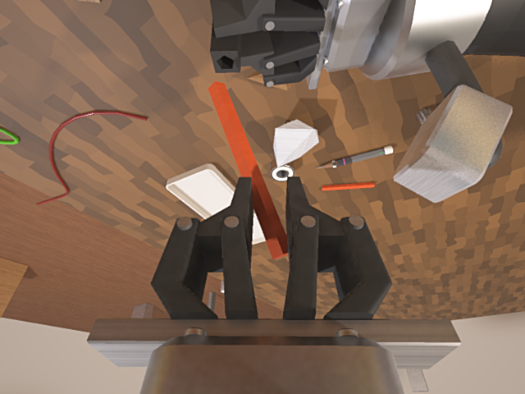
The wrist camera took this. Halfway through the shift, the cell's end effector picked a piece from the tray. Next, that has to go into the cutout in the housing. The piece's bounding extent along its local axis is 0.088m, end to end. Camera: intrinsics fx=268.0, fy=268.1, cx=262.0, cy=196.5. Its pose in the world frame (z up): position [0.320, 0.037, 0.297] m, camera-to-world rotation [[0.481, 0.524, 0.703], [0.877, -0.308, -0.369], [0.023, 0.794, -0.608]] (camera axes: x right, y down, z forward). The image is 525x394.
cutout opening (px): (225, 63)
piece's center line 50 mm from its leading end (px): (250, 173)
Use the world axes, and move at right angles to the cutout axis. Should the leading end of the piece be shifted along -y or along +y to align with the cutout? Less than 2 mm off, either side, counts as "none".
+y
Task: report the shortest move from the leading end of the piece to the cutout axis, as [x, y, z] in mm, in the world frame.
[1.6, 3.6, 0.2]
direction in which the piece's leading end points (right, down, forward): [-0.35, -0.88, 0.31]
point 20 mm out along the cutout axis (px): (224, 95)
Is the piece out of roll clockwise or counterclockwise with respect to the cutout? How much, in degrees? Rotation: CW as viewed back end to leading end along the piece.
0 degrees
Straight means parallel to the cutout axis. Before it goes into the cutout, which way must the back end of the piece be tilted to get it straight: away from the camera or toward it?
The back end must be tilted 5° away from the camera.
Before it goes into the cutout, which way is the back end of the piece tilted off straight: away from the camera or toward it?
The back end is tilted 5° toward the camera.
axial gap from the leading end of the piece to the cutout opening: 15.4 mm
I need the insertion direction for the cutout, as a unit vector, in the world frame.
[-0.27, 0.17, -0.95]
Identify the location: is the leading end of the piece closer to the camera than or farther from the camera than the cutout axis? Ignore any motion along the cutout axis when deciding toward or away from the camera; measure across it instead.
farther
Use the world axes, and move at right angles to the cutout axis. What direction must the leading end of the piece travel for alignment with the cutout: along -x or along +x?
+x
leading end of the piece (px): (216, 87)
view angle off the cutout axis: 45 degrees
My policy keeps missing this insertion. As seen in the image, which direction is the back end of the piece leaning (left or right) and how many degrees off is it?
Right, 20 degrees
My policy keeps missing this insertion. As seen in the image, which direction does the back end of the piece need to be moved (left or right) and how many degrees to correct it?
Left, 20 degrees
